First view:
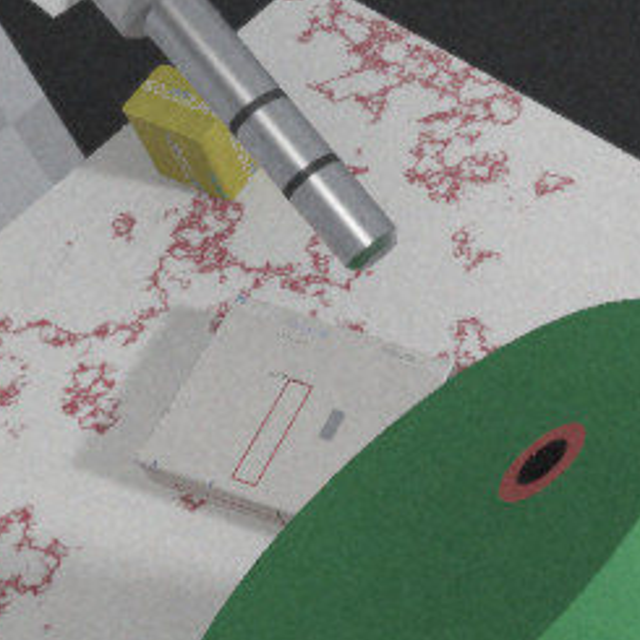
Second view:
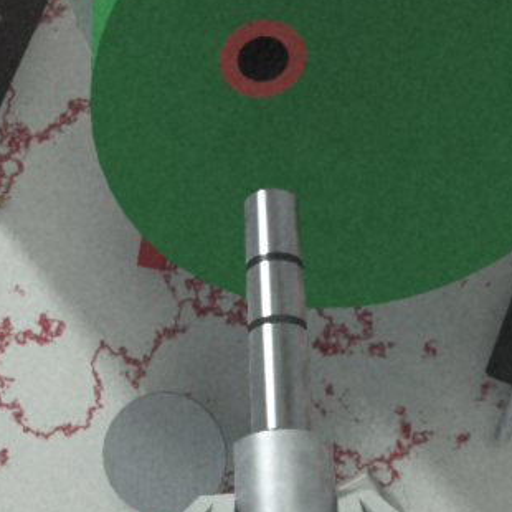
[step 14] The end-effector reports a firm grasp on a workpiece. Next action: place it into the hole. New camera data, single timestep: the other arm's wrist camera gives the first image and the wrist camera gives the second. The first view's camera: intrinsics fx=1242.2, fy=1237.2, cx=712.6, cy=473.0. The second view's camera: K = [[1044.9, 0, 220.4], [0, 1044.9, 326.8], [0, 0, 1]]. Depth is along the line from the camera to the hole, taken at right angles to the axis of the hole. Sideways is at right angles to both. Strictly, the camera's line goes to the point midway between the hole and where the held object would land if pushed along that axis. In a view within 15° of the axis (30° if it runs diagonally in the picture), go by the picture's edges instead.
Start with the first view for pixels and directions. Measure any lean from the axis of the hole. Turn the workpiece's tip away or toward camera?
away
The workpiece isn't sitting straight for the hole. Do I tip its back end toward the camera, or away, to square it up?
Toward
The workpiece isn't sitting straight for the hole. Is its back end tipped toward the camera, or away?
Away
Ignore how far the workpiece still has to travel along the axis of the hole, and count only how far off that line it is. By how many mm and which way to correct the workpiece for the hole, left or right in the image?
1.6 mm left
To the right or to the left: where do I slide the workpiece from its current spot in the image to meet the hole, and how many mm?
To the left, 1.6 mm
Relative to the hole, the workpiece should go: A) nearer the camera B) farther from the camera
A
